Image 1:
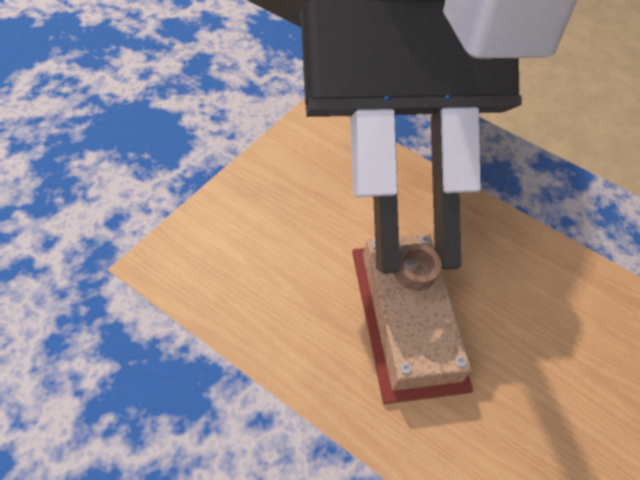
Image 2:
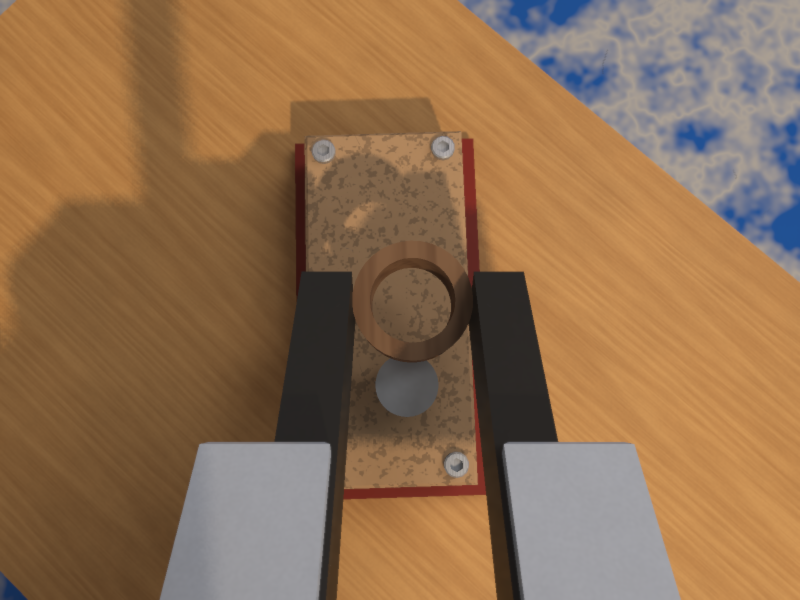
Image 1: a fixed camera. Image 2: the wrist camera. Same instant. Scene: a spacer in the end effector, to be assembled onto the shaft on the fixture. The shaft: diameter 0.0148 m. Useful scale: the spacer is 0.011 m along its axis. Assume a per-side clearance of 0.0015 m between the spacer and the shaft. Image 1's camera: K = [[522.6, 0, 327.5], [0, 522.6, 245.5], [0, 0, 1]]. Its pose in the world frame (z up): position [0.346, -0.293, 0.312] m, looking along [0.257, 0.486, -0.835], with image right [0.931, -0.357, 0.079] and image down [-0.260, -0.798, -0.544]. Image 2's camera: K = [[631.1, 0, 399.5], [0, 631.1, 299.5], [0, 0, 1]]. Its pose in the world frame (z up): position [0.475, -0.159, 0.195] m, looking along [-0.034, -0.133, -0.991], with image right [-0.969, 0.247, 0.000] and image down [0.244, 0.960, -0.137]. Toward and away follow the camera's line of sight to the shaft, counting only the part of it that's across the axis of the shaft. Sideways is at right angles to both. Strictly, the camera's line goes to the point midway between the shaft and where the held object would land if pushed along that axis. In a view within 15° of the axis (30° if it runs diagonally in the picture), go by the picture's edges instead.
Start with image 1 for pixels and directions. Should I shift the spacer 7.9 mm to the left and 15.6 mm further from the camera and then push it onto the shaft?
Yes. It's already straight, so go ahead.
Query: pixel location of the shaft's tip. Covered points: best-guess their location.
[407, 254]
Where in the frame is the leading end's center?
[414, 272]
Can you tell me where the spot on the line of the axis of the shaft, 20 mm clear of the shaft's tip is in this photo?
[414, 236]
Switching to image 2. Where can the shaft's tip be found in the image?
[406, 384]
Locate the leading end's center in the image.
[411, 306]
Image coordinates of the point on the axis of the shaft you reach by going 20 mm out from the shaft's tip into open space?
[408, 384]
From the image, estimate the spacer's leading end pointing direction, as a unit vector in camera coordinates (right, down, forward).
[0.00, 0.14, 0.99]
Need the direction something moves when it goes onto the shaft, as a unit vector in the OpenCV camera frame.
[0.00, 0.14, 0.99]
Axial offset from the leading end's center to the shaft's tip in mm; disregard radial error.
8.6 mm
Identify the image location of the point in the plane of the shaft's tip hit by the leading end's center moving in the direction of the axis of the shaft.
[411, 311]
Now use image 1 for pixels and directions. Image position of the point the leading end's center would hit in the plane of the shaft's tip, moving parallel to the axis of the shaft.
[411, 279]
